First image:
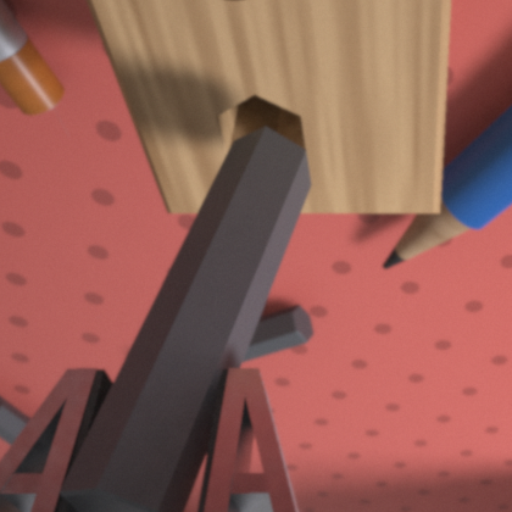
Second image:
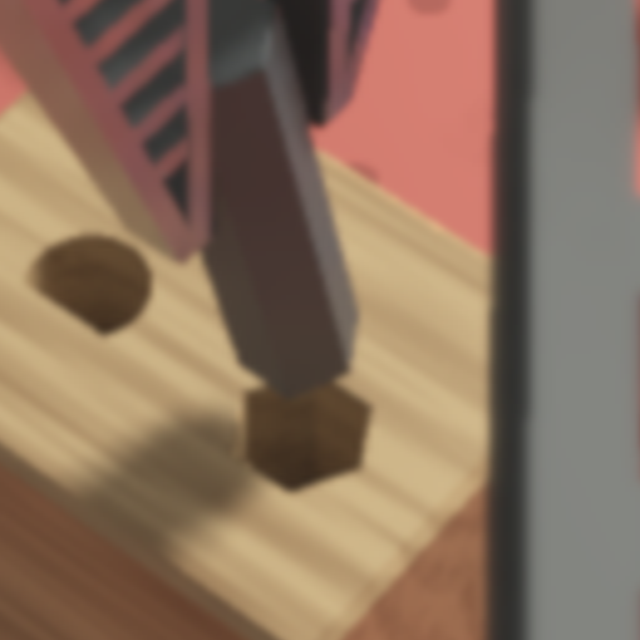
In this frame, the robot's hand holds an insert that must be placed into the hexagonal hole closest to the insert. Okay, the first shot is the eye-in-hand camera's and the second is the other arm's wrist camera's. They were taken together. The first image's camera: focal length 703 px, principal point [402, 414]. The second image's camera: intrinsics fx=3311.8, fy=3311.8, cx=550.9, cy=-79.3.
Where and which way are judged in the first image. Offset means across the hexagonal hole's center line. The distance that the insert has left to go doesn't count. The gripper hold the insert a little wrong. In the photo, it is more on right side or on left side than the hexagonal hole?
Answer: Right side
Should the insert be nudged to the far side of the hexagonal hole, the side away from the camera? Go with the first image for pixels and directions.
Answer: Yes
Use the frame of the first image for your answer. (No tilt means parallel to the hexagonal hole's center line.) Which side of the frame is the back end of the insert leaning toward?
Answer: Left
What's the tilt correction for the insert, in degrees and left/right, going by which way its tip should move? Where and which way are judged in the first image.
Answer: 11° left
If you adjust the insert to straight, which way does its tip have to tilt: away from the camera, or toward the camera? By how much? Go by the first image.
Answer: Away from the camera, 4 degrees
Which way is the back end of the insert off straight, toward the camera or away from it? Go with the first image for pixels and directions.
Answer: Away from the camera, by 4°.
